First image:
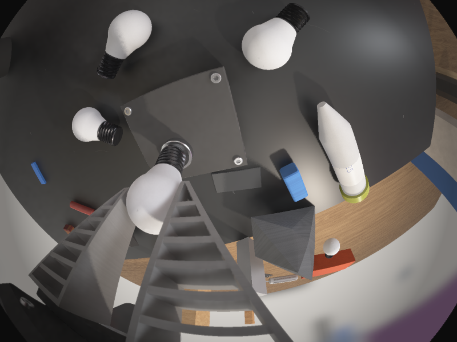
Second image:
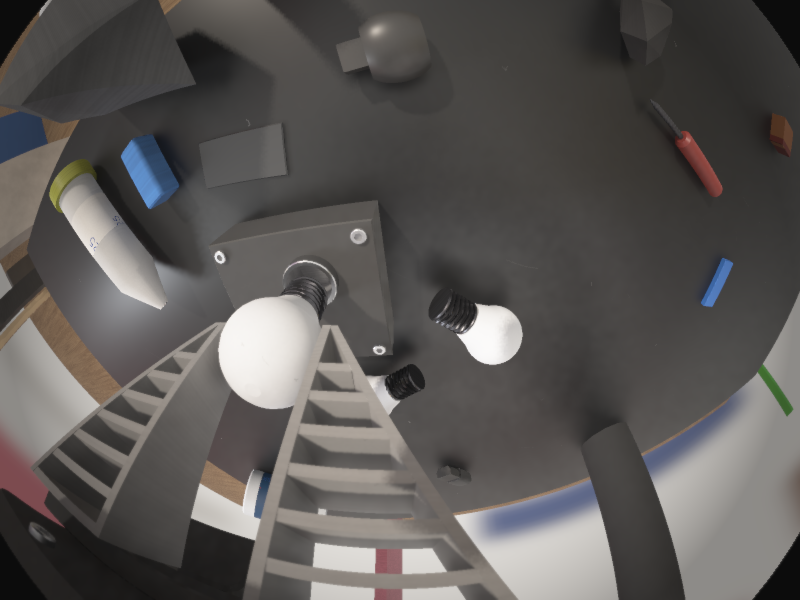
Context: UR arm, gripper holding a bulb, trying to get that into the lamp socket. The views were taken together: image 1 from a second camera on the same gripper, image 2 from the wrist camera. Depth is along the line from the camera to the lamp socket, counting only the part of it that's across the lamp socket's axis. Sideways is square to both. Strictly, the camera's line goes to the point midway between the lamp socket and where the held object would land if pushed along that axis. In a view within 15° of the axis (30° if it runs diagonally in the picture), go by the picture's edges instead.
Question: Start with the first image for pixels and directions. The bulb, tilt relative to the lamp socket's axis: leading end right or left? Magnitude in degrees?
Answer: Left, 5°

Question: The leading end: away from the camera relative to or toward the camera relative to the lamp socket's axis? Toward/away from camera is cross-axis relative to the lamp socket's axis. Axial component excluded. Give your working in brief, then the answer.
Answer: The first image: leading end at (173, 155), lamp socket at (175, 156)
The second image: leading end at (307, 296), lamp socket at (308, 286)
Let g be the gap along the axis, d the offset away from the first image's camera, and s the offset to the right in the first image
s ≈ -1.4 mm
In the first image it looks 0.4 mm out along the axis: 0.56 g + 0.83 d + 0.01 s = 0.4
In the second image it looks 3.5 mm out along the axis: 0.59 g - 0.79 d - 0.16 s = 3.5
Solving: g = 3.3 mm, d = -1.7 mm
Answer: Toward

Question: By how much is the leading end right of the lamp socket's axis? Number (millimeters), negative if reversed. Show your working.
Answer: Leading end at (173, 155), lamp socket at (175, 156)
Gap along the axis ≈ 3.2 mm
Pushed straight in, it lands at (174, 153)
Its miss has a component of 2.2 px left
Scale that way ≈ 1.54 px/mm
Offset = 2.2 / 1.54 = 1.4 mm
Answer: -1.4

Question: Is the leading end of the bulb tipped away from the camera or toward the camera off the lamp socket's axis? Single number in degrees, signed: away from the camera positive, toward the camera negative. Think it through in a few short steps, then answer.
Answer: If it were straight, the bulb would be seen about 34° from end-on
It's seen about 42° from end-on
Its back end leans 42 - 34 = 8° away from the camera, so its leading end points toward the camera
Answer: -8
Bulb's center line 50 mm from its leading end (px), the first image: (149, 229)
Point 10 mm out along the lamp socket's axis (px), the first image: (171, 164)
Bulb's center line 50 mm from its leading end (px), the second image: (253, 388)
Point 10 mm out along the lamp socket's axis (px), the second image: (301, 301)
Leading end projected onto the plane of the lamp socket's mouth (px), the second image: (309, 291)

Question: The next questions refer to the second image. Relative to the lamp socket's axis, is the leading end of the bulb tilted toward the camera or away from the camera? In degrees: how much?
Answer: Away, 8°

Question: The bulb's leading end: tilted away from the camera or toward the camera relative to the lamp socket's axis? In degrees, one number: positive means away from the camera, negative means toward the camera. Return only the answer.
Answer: 8
